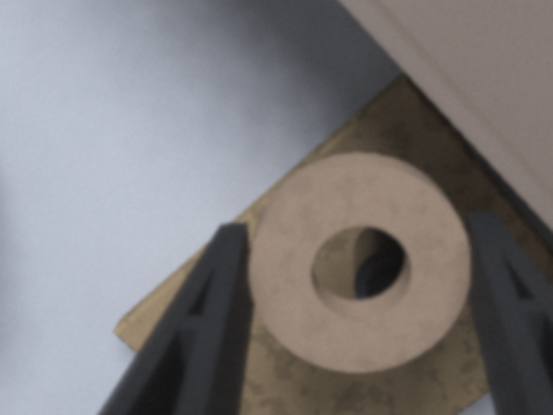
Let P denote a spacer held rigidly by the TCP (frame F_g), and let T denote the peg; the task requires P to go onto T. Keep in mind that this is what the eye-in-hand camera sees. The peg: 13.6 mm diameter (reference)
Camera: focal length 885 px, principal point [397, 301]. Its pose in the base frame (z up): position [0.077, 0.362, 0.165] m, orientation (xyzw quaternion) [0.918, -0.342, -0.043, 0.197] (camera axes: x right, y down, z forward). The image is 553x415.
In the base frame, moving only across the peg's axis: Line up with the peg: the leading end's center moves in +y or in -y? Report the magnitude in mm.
11.6 mm -y
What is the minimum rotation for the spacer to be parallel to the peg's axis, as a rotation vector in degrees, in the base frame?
[-2, -2, 0]
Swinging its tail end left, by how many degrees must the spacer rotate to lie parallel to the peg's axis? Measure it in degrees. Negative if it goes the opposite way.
3
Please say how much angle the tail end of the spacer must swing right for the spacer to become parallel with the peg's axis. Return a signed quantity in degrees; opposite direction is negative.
-3
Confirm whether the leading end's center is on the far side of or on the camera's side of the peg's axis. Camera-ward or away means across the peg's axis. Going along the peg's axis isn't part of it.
camera's side
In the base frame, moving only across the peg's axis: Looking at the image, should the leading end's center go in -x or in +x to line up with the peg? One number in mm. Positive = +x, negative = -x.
-1.9
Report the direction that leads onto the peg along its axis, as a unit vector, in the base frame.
[0.00, 0.00, -1.00]
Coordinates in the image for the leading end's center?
[358, 256]
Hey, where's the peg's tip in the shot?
[394, 289]
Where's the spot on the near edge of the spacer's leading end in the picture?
[347, 153]
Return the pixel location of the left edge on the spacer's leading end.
[252, 268]
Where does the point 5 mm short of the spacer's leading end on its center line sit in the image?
[360, 268]
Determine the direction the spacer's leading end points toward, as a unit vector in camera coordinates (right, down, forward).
[-0.10, -0.39, 0.92]
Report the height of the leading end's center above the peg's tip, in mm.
11.0
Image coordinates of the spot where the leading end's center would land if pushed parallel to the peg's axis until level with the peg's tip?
[357, 233]
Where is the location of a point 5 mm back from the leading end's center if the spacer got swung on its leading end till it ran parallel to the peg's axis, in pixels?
[358, 268]
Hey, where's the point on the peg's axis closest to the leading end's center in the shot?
[397, 316]
